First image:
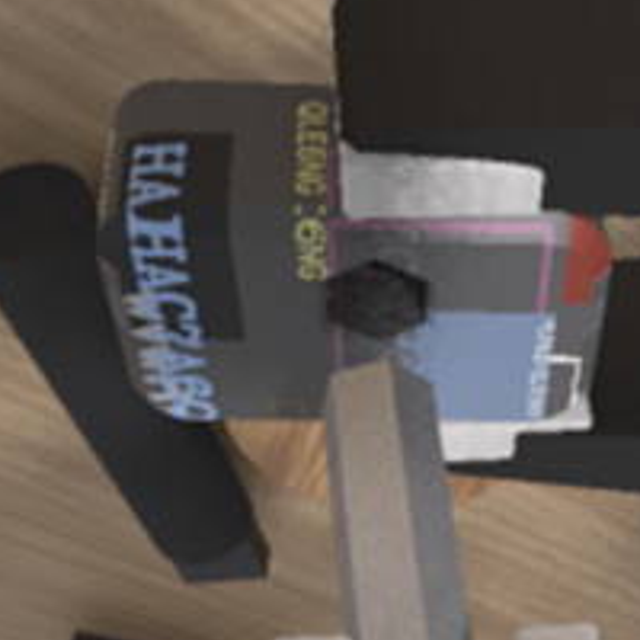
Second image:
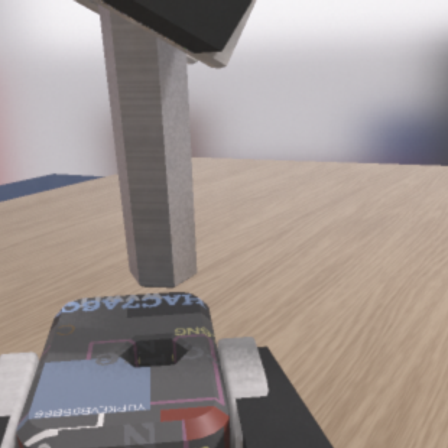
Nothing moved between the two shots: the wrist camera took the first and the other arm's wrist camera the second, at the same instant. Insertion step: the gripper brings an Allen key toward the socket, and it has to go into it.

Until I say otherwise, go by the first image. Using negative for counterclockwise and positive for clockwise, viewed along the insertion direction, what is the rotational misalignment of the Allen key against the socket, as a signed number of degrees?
+12°
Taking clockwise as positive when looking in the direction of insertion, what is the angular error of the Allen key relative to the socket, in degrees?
12°
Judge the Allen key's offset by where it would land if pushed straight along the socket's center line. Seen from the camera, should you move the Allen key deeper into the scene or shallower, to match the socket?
Deeper
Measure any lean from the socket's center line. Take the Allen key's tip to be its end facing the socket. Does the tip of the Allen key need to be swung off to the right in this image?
Yes.
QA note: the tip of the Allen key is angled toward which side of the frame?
Left
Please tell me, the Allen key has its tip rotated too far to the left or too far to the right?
Too far to the left.
